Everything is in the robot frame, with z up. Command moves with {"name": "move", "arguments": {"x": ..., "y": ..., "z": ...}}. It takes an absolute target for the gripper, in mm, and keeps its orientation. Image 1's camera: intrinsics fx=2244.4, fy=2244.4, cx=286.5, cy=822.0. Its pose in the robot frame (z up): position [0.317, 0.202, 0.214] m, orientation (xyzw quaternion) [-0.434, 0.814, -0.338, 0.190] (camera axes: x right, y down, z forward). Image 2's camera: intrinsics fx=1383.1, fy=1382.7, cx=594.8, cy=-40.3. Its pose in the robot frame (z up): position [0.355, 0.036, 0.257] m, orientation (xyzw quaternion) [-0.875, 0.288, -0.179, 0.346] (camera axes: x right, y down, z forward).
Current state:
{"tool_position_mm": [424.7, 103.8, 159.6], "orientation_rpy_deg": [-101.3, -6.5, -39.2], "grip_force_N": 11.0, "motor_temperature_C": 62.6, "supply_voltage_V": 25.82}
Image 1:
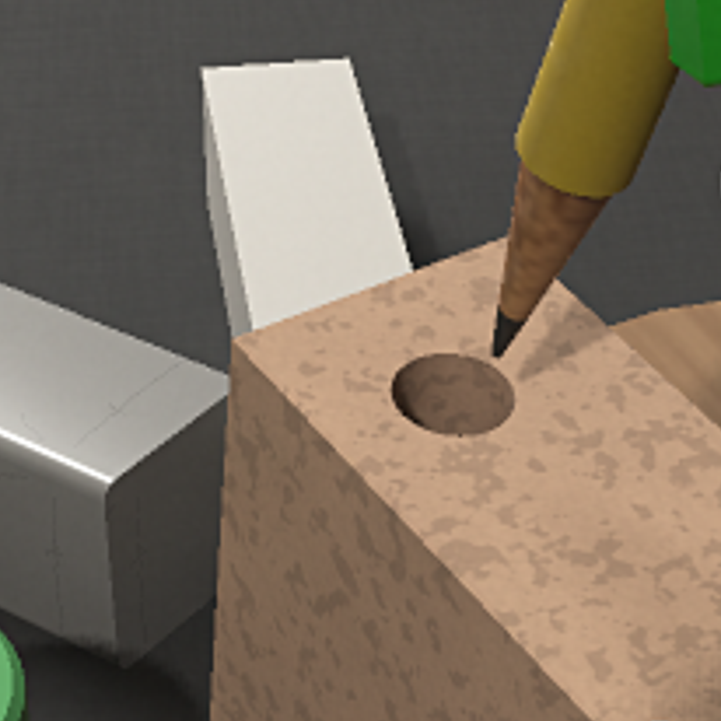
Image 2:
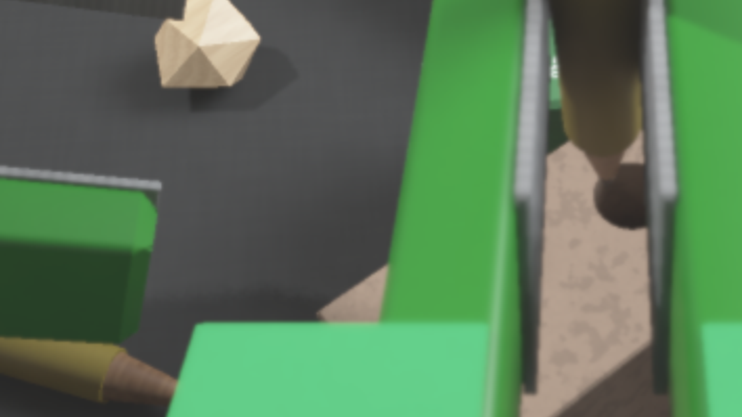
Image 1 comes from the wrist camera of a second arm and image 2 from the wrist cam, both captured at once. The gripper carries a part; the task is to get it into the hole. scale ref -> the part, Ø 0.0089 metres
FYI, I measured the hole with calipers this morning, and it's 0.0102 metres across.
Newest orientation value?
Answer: [-101.3, -6.5, -39.2]

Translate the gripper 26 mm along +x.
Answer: {"name": "move", "arguments": {"x": 450.7, "y": 103.8, "z": 159.6}}

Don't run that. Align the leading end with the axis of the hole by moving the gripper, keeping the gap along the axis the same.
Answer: {"name": "move", "arguments": {"x": 428.9, "y": 103.8, "z": 160.2}}
